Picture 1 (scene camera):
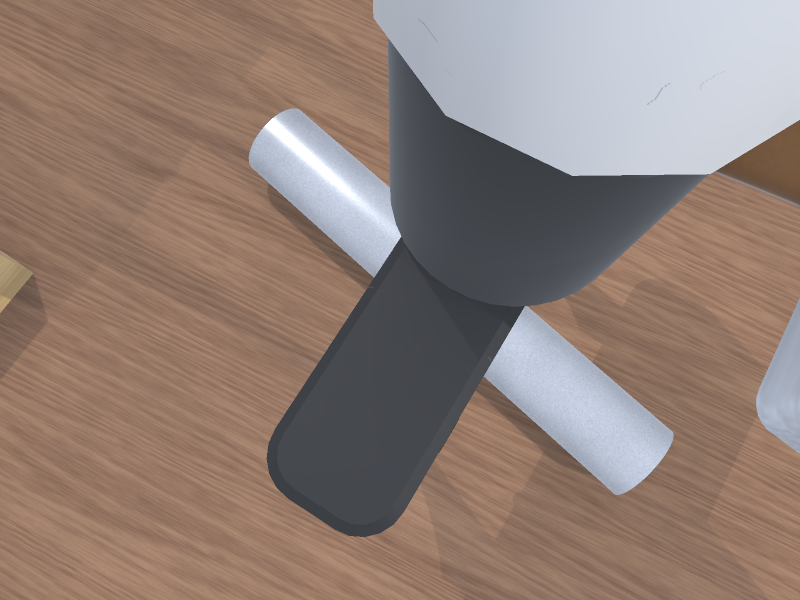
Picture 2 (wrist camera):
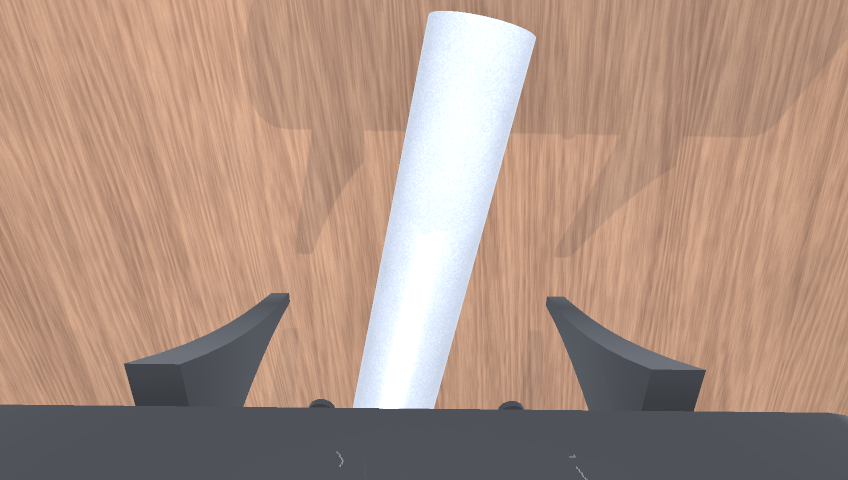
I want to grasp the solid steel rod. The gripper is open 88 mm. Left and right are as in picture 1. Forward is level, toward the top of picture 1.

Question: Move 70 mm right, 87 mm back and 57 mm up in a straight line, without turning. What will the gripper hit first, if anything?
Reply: Nothing
